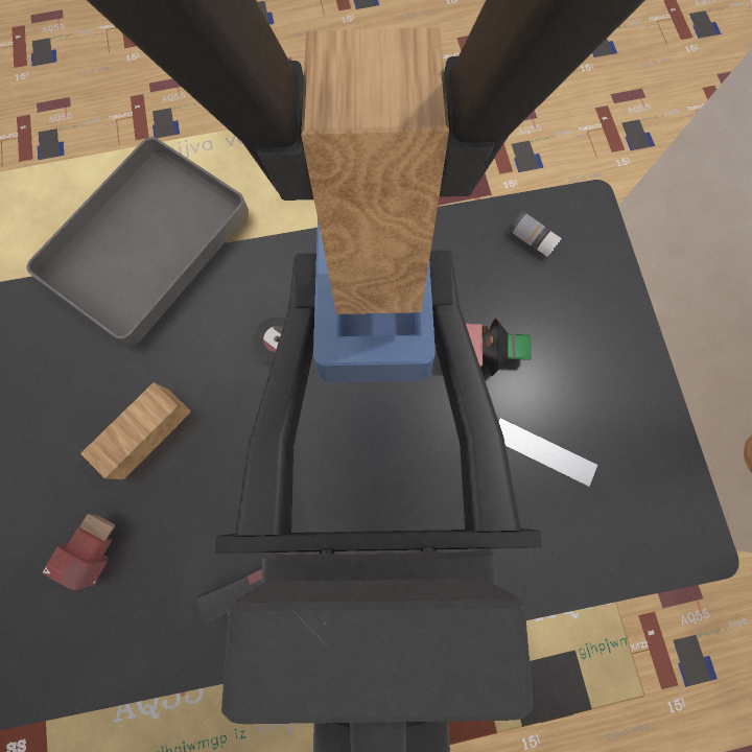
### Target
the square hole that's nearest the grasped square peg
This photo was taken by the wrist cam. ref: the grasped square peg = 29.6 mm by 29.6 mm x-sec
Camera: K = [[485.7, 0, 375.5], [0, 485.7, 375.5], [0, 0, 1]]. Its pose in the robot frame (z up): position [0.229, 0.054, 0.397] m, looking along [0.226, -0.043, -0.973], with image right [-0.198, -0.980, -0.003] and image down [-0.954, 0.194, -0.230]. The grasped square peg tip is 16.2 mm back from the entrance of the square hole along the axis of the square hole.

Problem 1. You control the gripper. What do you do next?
It's lined up and straight, so push it straight in.
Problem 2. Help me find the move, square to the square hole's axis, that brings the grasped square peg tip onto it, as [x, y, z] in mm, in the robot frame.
[0.0, 0.0, 0.0]
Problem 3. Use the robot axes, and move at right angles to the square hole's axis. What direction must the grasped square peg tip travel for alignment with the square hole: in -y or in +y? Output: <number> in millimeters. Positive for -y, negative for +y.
0.0
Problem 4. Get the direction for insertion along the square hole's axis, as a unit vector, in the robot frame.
[-0.12, 0.01, -0.99]
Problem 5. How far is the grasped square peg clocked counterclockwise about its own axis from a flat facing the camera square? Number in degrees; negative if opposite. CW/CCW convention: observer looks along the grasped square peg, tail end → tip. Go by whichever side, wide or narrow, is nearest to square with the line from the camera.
0
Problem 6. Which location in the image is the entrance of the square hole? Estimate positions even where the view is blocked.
[378, 299]
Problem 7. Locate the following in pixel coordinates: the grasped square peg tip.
[378, 277]
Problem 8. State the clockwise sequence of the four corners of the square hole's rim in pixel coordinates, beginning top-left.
[340, 267], [415, 265], [418, 333], [339, 335]
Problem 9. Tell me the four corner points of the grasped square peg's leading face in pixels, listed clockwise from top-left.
[339, 245], [415, 243], [418, 311], [338, 313]
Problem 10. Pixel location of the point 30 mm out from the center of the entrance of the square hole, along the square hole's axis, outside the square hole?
[377, 255]
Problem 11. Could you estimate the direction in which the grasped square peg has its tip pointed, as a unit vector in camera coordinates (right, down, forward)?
[0.01, 0.34, 0.94]
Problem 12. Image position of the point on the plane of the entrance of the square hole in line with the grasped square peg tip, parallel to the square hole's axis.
[378, 299]
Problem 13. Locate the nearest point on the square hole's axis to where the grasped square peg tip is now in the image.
[378, 277]
